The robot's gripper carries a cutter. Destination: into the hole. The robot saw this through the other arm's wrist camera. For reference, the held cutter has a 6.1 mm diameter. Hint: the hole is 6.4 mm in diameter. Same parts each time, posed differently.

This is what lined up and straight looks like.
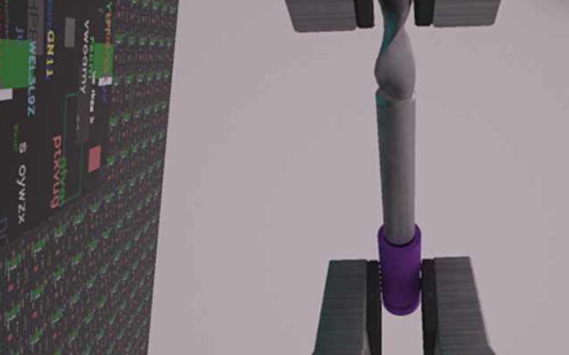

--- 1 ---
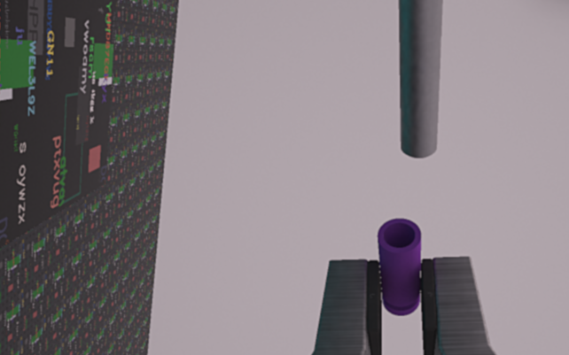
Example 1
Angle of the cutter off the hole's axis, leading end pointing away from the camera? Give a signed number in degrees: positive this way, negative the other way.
-8
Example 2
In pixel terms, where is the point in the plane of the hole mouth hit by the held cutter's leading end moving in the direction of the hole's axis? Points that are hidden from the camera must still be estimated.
(417, 233)

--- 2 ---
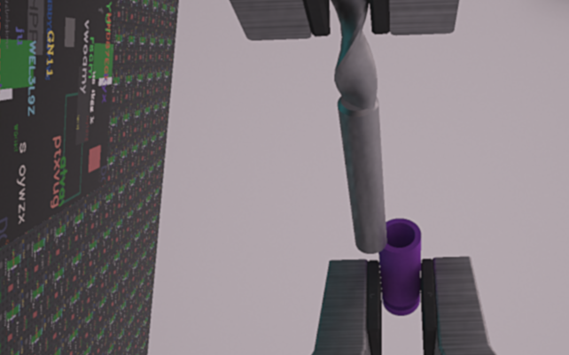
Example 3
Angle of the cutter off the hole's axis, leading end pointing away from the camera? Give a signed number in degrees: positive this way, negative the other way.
0
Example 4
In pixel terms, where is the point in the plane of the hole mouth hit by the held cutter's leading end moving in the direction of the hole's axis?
(371, 247)

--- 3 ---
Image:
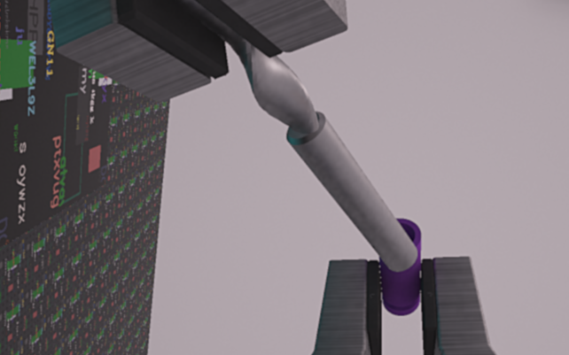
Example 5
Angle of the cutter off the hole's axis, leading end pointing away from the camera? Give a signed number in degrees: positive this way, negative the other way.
1
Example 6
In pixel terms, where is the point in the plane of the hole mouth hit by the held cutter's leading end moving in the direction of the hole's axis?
(403, 277)

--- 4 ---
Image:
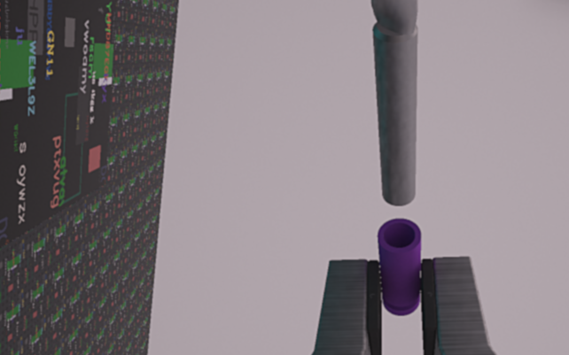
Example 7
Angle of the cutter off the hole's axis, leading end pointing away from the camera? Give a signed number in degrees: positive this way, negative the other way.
1
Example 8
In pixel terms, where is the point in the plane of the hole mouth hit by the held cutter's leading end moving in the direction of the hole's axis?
(399, 235)

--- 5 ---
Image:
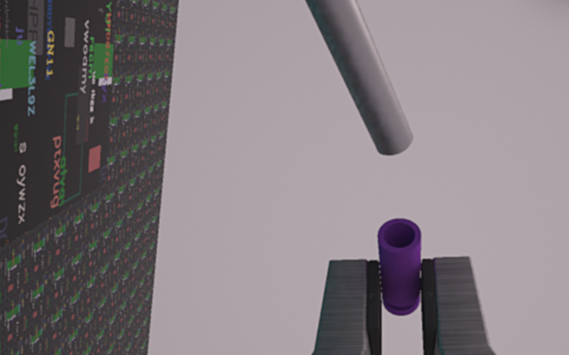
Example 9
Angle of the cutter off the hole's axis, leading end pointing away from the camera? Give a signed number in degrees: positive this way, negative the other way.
-8
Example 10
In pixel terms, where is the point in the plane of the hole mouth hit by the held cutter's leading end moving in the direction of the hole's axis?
(399, 249)
